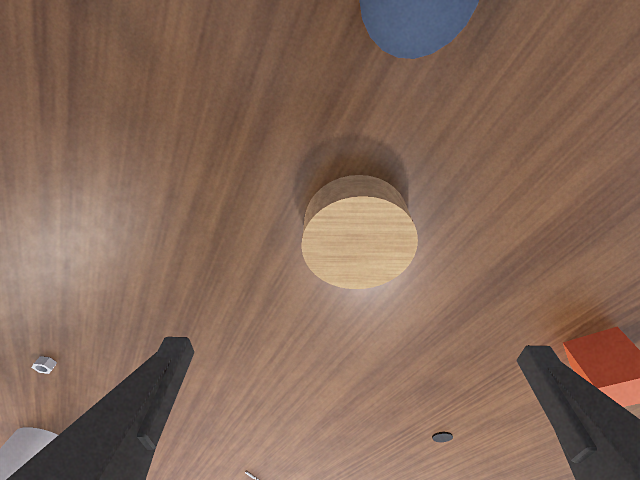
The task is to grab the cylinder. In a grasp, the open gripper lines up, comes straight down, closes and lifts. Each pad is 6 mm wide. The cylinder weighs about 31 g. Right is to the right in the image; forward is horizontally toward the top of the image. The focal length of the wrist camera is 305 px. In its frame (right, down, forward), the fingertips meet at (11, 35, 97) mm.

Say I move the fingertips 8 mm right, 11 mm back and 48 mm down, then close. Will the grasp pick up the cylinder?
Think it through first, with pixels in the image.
Open fingertips: (252, 270) and (475, 275)
Their height above the table: 31 mm
Way in: clear.
Between the pads: nothing. They close 9 mm short of it.
Answer: No.

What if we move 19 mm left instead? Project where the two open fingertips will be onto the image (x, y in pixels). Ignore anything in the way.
(134, 343) and (458, 351)

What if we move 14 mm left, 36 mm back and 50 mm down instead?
(217, 303) and (417, 308)
